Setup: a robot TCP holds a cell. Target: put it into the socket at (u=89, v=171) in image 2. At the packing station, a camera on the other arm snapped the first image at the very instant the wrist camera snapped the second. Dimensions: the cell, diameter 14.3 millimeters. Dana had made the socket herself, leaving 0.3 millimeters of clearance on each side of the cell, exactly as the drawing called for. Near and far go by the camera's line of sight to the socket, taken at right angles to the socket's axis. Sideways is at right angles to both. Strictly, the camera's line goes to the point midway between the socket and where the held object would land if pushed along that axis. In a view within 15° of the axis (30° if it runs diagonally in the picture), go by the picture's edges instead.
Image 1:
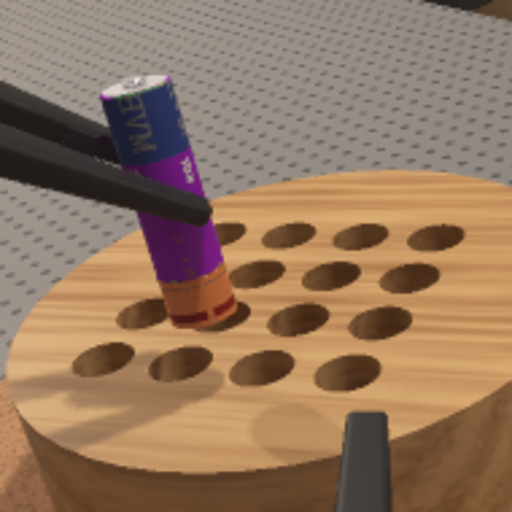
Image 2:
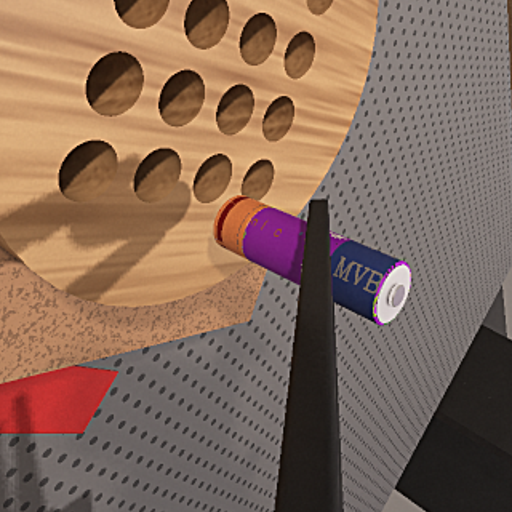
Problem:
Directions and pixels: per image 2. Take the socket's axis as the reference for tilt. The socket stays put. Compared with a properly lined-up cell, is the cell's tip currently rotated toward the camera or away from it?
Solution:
The tip is rotated 6° away from the camera.

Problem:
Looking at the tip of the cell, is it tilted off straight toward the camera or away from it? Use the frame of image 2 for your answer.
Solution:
Away

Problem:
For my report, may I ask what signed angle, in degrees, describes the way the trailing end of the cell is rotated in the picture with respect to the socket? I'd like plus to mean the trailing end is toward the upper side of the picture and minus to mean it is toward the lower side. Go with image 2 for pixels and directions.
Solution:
+3°

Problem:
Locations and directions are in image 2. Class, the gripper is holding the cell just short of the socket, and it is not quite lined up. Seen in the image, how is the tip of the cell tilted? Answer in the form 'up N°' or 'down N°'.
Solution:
down 3°

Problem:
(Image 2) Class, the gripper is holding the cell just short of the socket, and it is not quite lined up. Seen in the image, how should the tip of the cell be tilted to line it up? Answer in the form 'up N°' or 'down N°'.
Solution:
up 3°

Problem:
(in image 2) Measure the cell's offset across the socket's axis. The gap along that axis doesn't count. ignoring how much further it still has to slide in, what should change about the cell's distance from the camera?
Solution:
make it closer

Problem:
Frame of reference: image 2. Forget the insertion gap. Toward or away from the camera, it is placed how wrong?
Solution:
Too far away from the camera

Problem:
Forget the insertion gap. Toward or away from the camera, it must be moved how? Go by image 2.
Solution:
Toward the camera
